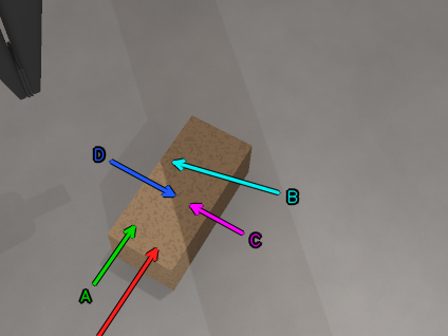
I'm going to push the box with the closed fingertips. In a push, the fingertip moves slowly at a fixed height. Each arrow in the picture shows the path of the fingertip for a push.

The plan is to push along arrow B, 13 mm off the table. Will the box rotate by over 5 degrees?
Yes.
